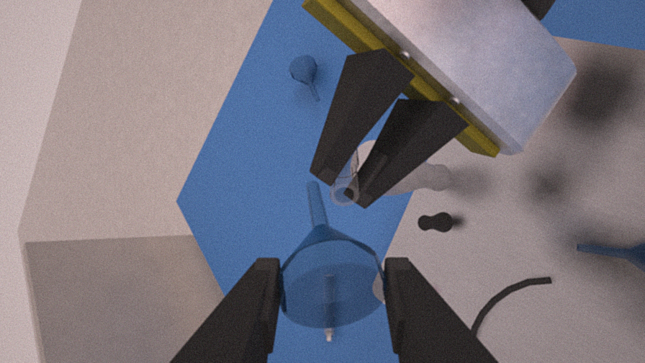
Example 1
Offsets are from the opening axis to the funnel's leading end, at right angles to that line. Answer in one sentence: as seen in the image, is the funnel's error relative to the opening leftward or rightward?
Its error is leftward.

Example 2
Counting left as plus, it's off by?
15.1 mm

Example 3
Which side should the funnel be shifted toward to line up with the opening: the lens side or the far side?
the far side

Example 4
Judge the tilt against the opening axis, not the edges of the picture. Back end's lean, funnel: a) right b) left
a

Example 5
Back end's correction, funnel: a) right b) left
b
